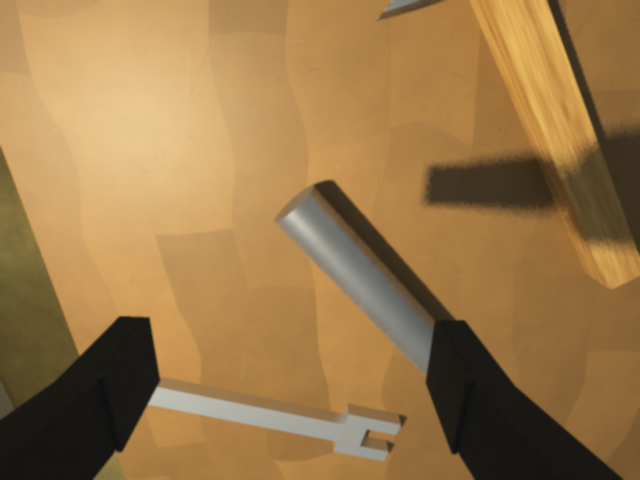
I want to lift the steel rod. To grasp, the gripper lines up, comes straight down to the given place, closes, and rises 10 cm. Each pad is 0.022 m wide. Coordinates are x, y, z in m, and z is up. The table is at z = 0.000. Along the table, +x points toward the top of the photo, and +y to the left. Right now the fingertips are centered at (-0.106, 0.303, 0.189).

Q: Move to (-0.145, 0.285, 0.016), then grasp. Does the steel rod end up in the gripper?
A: No

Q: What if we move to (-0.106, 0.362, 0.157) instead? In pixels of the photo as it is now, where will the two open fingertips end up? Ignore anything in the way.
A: (24, 295) and (243, 297)

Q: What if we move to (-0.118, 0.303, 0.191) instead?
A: (156, 390) and (425, 392)

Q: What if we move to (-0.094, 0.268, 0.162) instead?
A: (282, 270) and (513, 273)

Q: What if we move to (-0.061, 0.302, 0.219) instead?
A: (52, 247) and (508, 253)

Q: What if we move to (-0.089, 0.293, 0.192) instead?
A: (177, 303) and (474, 306)

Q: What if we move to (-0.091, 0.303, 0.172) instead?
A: (168, 277) and (420, 281)

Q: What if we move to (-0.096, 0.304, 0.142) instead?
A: (195, 253) and (397, 255)
